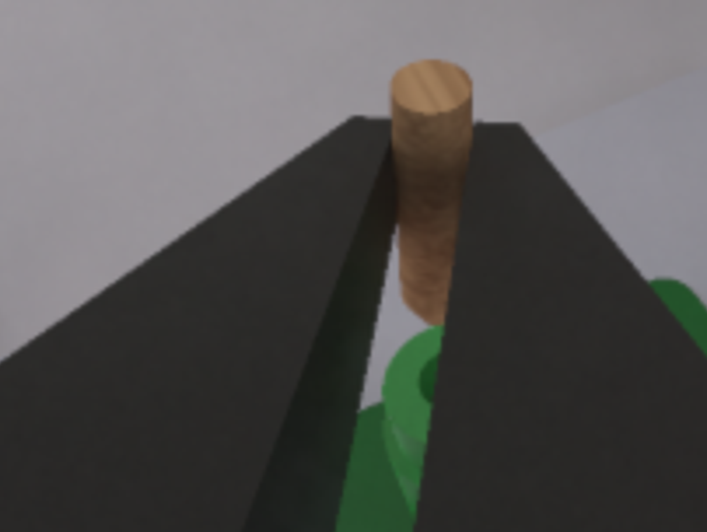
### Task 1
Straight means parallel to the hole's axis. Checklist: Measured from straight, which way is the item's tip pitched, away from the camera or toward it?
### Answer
The tip is pitched 3° away from the camera.
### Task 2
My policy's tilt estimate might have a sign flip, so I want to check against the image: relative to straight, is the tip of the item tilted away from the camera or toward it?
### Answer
The tip is tilted away from the camera.
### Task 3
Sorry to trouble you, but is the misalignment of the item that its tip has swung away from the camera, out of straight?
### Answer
Yes
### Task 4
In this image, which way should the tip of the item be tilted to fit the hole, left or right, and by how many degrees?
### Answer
Right, 9 degrees
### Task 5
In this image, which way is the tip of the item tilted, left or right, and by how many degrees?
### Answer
Left, 9 degrees
